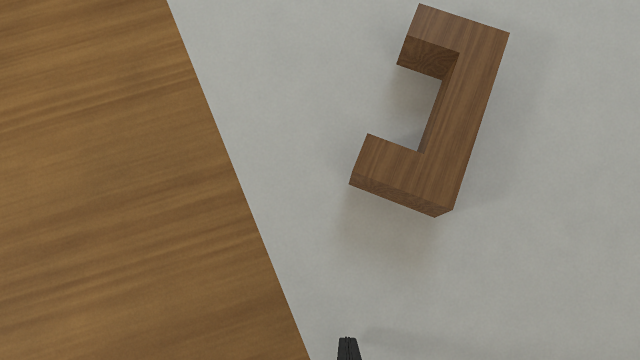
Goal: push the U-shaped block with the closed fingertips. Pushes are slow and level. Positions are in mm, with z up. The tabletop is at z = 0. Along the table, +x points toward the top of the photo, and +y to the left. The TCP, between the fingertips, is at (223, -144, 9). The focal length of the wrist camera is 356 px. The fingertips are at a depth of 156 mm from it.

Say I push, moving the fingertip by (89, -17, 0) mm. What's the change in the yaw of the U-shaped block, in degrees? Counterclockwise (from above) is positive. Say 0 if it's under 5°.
-11

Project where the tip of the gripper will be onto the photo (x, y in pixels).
(378, 149)

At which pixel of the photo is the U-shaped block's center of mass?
(436, 114)

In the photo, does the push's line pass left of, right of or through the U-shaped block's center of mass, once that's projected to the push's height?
Left of it
